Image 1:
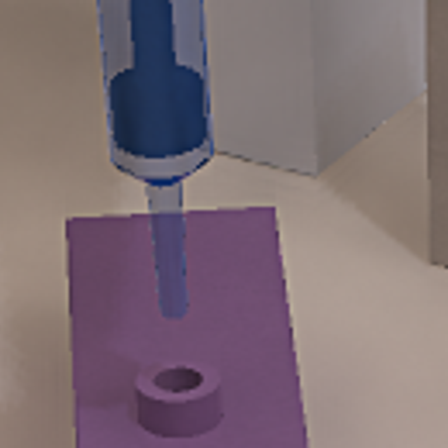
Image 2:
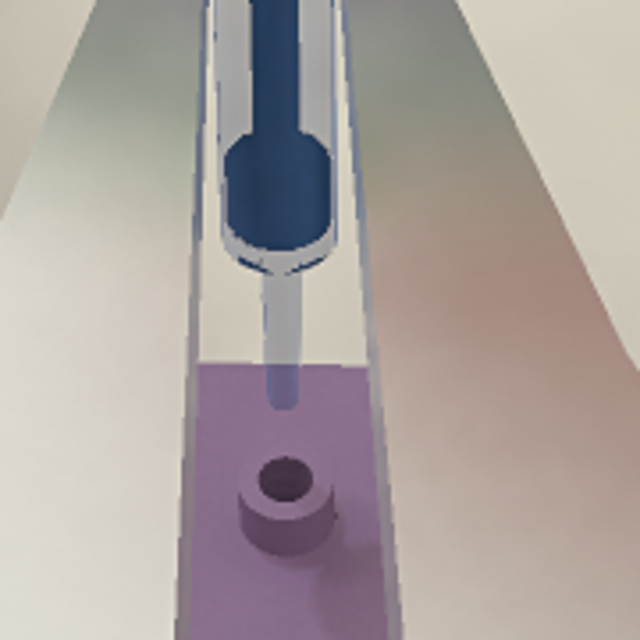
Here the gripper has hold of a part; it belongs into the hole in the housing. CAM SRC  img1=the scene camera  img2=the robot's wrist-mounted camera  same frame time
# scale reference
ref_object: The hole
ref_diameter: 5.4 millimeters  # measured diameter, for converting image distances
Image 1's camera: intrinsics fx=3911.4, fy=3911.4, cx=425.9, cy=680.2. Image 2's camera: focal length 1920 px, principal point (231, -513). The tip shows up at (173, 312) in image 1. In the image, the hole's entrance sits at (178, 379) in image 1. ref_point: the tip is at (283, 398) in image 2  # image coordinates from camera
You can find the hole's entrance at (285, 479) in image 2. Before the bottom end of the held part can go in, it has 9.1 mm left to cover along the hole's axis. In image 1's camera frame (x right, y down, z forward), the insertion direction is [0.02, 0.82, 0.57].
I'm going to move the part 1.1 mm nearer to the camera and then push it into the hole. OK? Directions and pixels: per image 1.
Not yet. That move goes the wrong way. Move the part 1.1 mm further from the camera. Then push it straight in.
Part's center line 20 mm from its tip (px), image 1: (161, 148)
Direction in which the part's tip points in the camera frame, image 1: [0.03, 0.81, 0.59]
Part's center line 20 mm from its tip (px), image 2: (279, 227)
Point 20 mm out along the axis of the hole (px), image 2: (278, 317)
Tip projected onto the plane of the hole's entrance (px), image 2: (286, 470)
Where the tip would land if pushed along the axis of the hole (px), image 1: (178, 384)

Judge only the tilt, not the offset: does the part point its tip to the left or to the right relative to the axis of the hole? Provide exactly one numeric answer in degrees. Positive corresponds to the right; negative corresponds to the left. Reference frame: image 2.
-1.0
